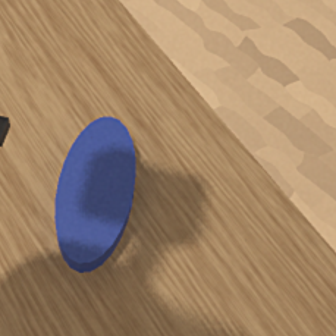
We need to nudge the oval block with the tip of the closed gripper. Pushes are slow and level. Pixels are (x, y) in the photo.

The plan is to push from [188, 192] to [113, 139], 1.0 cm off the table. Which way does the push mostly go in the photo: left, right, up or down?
left

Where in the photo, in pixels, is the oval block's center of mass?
[96, 190]

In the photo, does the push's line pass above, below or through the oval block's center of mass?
Above it

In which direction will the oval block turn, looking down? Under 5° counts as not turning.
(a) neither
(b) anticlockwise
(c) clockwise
b
